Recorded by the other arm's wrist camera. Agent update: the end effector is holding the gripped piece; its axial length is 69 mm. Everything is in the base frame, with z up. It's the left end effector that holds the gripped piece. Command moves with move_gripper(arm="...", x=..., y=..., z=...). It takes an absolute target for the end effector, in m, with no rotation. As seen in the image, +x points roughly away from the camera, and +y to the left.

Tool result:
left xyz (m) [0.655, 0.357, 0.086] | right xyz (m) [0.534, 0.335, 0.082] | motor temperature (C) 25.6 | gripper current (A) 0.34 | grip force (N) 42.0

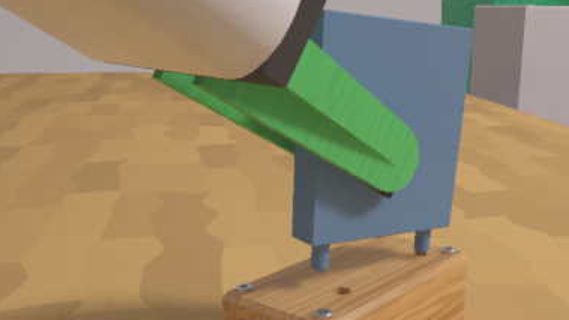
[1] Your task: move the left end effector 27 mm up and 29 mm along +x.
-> move_gripper(arm="left", x=0.684, y=0.357, z=0.113)
